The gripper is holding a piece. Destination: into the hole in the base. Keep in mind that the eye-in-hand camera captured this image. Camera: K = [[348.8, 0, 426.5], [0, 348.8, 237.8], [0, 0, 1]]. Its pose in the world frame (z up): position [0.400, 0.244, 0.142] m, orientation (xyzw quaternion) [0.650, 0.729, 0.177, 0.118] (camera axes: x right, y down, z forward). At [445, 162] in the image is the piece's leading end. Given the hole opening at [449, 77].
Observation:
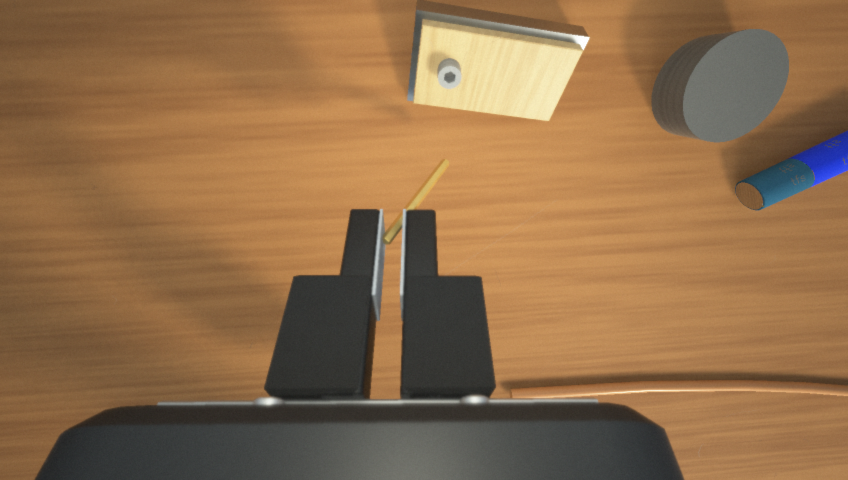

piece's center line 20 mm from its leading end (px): [420, 195]
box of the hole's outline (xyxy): [443, 72, 455, 83]
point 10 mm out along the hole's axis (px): [450, 94]
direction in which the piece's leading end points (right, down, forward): [0.46, -0.68, 0.57]

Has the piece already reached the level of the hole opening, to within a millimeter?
no
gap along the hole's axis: 10.7 mm
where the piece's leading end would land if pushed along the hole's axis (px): [445, 143]
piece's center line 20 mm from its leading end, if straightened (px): [446, 202]
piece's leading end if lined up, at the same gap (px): [450, 96]

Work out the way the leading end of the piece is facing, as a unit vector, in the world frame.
[-0.45, 0.45, -0.77]

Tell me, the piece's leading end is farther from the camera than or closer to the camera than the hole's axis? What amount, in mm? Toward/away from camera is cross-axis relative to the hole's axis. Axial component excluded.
26.4 mm farther

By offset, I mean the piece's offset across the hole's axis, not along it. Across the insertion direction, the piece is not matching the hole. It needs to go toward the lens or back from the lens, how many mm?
Toward the lens, 26.4 mm.

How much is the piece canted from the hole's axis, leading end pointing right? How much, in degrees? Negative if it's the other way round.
26.3

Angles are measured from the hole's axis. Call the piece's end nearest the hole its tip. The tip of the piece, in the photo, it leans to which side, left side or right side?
right

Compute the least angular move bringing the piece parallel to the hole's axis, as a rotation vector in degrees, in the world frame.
[-23, -1, 13]

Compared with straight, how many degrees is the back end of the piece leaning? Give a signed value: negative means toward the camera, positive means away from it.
-5.6°

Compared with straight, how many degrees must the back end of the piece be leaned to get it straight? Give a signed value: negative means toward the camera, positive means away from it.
+5.6°

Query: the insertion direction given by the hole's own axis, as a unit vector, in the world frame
[-0.49, 0.00, -0.87]

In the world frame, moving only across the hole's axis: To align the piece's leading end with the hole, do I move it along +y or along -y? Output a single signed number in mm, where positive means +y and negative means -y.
-3.3
